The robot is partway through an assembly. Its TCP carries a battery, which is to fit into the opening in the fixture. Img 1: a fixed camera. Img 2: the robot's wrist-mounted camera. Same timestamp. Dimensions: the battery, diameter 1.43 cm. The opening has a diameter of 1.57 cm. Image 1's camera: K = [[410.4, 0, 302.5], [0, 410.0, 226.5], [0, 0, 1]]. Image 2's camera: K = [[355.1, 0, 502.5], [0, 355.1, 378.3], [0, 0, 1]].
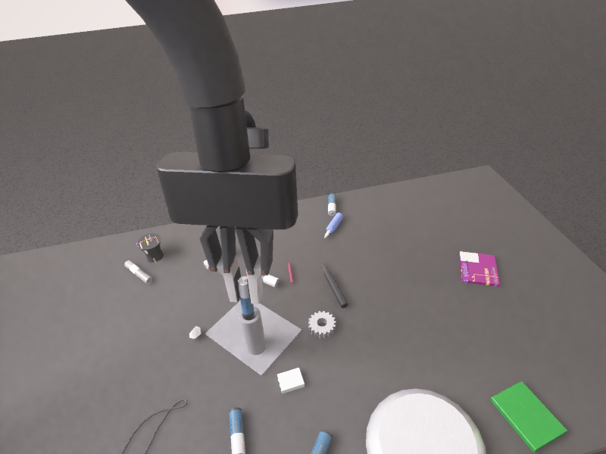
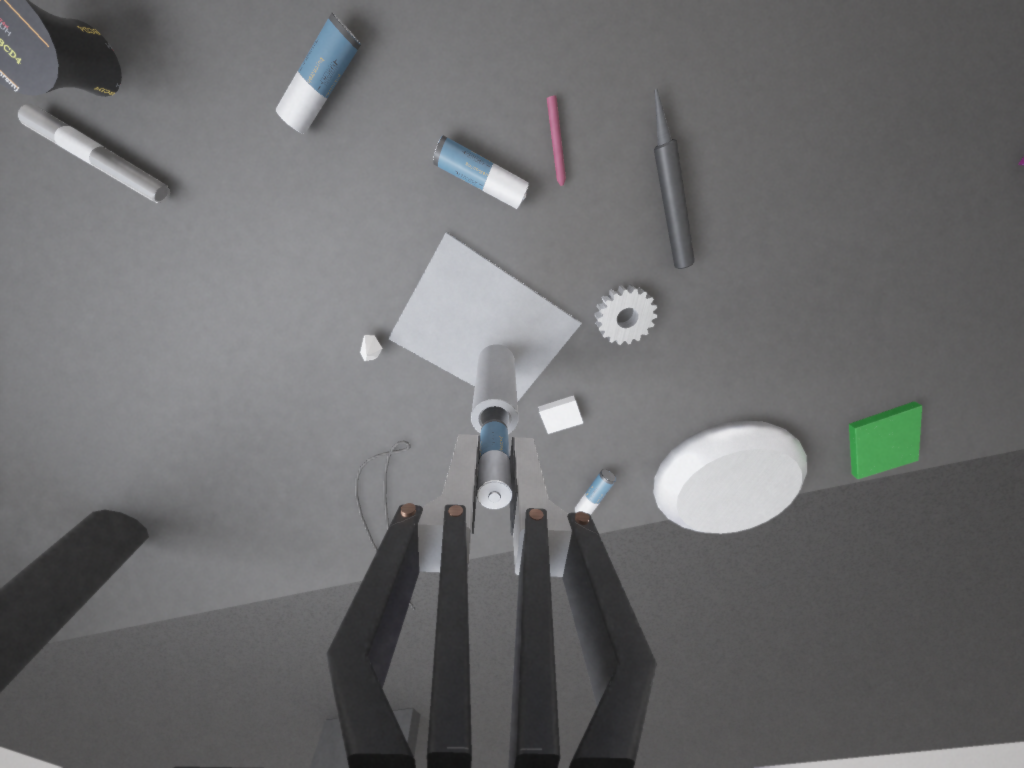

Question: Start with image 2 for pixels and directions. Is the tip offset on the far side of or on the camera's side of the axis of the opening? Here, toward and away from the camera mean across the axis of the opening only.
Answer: far side
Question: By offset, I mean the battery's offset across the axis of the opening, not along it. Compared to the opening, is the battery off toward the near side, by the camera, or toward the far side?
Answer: Toward the far side, 2.0 mm.
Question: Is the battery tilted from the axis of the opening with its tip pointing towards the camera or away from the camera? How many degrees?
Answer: 8° away
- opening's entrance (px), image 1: (249, 314)
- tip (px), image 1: (248, 312)
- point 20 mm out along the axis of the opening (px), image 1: (247, 304)
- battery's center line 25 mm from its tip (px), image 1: (246, 296)
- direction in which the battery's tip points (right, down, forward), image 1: [0.02, 0.83, 0.56]
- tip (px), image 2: (494, 430)
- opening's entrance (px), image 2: (494, 419)
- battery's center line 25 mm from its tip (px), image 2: (494, 458)
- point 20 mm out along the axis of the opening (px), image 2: (494, 443)
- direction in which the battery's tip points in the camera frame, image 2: [-0.02, -0.38, 0.92]
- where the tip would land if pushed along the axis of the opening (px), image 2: (494, 422)
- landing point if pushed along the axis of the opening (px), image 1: (249, 315)
